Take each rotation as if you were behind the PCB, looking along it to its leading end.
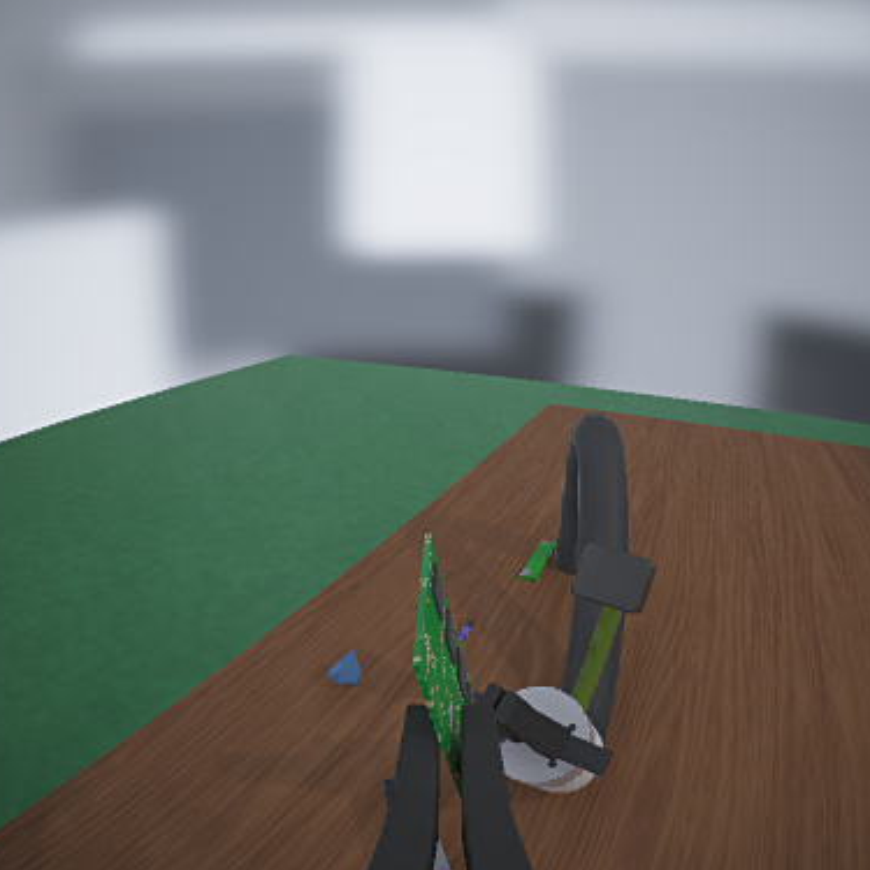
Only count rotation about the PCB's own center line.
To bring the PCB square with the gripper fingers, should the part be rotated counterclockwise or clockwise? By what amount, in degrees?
clockwise, 12.5 deg
